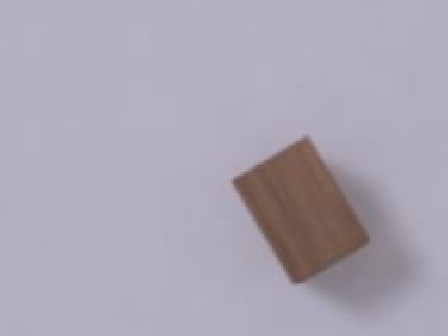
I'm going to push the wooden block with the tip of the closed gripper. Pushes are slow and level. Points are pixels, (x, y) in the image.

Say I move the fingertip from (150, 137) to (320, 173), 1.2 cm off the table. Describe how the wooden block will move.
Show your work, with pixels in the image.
In the image, it goes mostly right.
The center of mass is at (304, 214).
The push's line passes above the center of mass.
Pushing right, above the center of mass, turns it clockwise.
Answer: It slides, and turns clockwise by about 30° (seen from above).
